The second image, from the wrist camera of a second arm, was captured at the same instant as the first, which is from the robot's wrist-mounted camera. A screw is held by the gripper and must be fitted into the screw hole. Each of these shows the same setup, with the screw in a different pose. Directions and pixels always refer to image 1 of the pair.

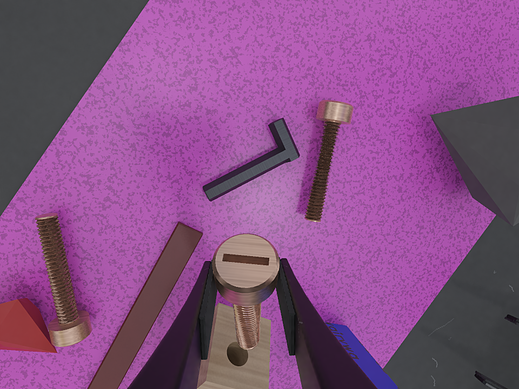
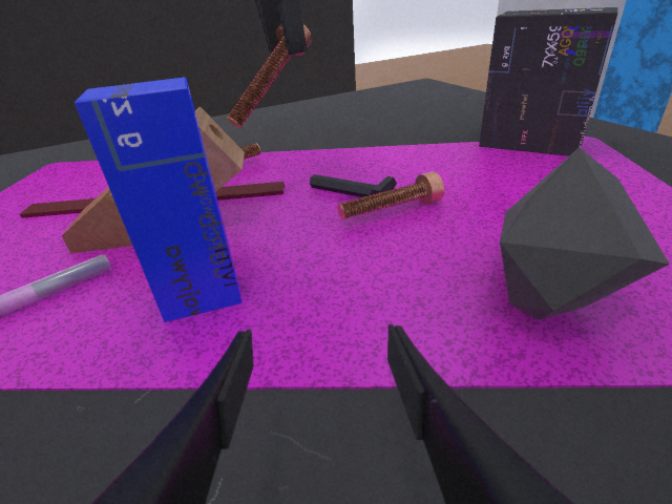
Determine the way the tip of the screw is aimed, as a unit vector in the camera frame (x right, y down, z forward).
[-0.02, 0.65, 0.76]
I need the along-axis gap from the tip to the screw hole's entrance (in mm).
10.6

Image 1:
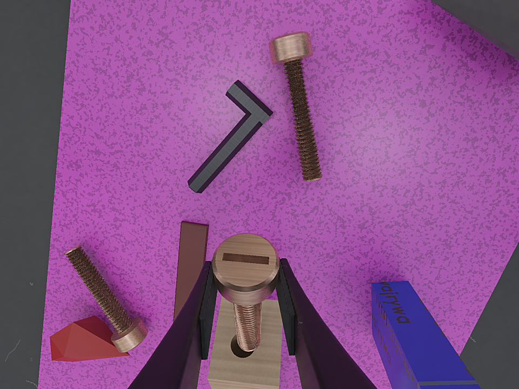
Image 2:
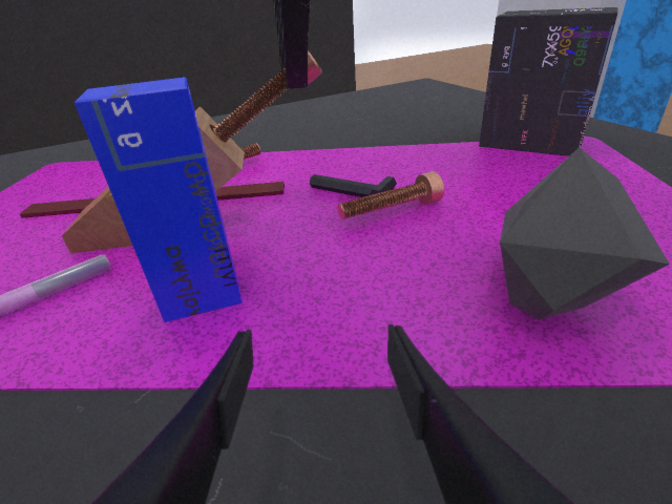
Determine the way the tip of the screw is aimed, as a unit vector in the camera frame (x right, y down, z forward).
[-0.01, 0.66, 0.75]
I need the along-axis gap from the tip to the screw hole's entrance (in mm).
0.2

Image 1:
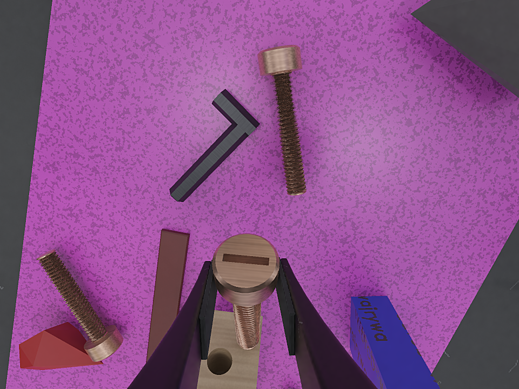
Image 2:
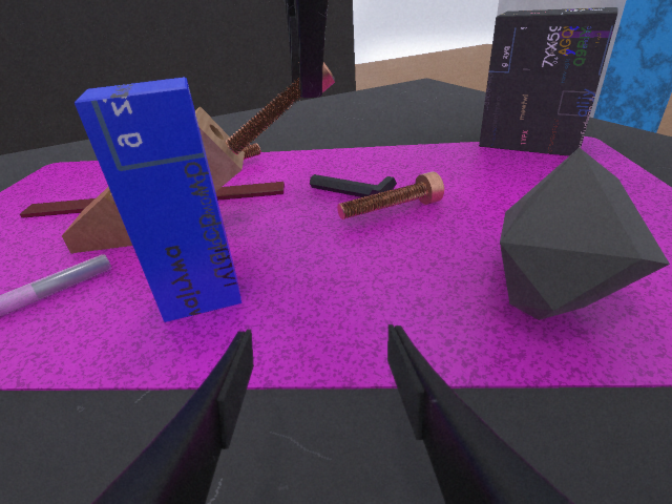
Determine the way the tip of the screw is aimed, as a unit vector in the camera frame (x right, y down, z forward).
[-0.02, 0.65, 0.76]
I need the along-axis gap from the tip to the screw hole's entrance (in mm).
2.8
